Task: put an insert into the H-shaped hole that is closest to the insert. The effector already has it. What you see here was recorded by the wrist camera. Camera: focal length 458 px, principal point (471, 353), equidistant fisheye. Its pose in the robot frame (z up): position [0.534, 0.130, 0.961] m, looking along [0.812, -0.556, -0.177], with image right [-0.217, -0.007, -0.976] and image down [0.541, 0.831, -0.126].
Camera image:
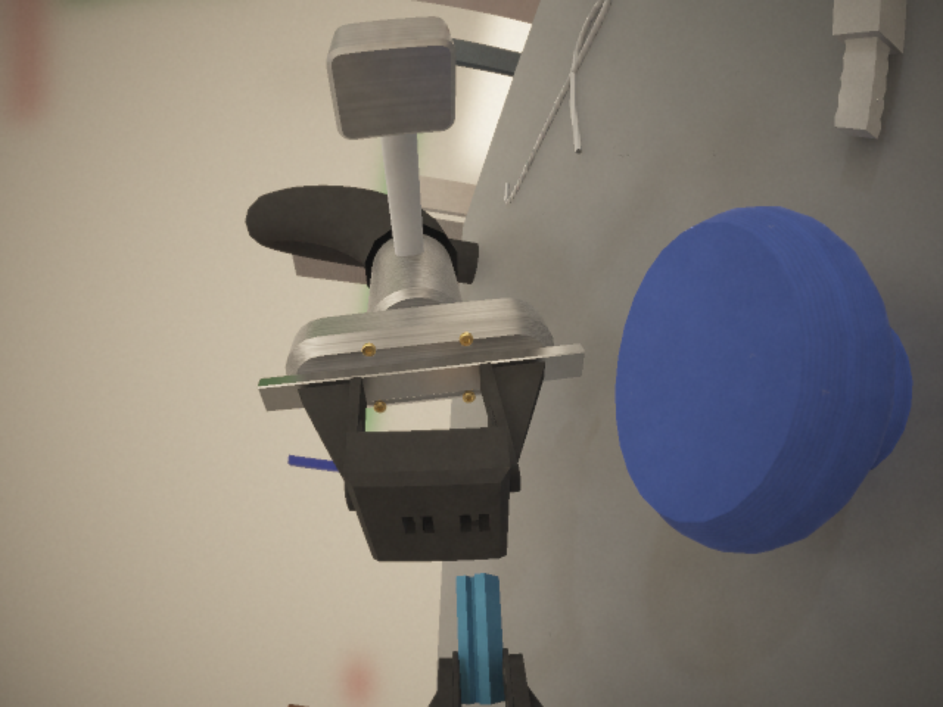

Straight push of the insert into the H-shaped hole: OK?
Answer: No. Swing the insert's tail end 19° closer to the camera, pivoting on its leading end. Turn it 29° clockwise, as seen from its tail end. Then push it straight in.
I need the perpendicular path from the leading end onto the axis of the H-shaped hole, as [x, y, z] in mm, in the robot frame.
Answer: [0.0, 0.0, -0.1]
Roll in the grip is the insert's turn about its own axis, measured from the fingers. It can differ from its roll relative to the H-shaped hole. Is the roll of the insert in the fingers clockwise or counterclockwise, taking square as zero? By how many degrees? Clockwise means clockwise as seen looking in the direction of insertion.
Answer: 29° counterclockwise
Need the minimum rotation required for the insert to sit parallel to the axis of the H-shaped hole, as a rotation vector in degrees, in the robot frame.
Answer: [4, 1, 19]
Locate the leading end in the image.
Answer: (477, 576)
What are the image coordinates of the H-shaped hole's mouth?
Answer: (475, 523)
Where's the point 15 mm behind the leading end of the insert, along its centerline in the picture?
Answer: (480, 640)
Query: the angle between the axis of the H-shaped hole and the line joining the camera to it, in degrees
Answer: 55
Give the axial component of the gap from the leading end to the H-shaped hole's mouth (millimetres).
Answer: 15
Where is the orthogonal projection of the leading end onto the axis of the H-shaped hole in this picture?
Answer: (478, 576)
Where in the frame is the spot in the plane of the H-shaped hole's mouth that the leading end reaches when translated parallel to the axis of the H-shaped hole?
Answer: (474, 523)
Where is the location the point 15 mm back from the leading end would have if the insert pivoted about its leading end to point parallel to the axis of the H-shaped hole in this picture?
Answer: (480, 636)
